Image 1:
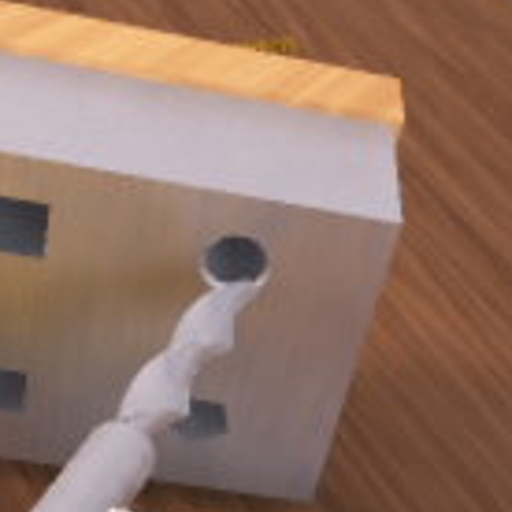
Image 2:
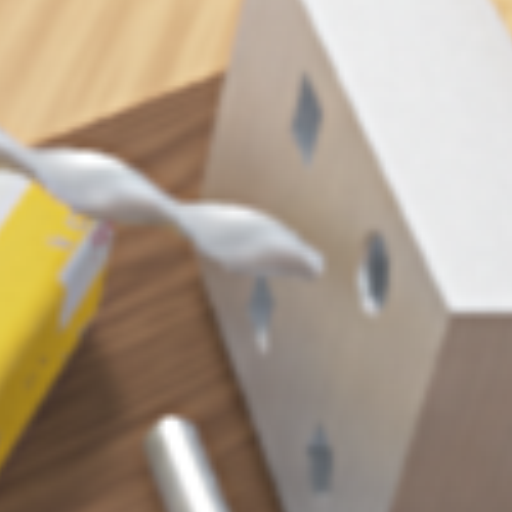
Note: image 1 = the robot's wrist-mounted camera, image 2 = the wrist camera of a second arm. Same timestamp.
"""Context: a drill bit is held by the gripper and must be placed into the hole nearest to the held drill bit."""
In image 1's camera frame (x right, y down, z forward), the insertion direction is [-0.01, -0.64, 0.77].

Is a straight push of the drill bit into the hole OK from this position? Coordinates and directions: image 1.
No. Tilt the drill bit's back end 14° right and 15° to the far side, pivoting on its leading end. Shift the drill bit 0.7 mm to the far side. Then push it straight in.
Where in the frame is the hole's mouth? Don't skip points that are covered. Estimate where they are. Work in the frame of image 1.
(235,264)
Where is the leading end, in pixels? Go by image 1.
(234,293)
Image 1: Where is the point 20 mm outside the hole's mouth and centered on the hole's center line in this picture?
(229,356)
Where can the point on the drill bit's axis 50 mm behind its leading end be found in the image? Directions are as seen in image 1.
(107,473)
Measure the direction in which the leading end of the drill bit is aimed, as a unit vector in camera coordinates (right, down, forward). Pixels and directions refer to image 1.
[0.21, -0.39, 0.90]
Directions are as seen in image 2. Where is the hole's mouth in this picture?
(373,272)
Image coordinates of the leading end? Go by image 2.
(314,268)
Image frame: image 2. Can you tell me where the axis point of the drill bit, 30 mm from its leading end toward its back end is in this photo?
(82,183)
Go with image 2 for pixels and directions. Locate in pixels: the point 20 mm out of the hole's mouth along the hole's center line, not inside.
(214,273)
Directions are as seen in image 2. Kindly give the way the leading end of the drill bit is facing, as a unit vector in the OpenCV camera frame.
[0.94, 0.34, 0.10]
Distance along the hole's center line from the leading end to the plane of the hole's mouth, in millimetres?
7.6 mm
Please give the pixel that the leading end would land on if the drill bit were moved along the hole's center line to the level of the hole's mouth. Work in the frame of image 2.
(375,267)
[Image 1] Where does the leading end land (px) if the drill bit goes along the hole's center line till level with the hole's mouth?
(236,260)
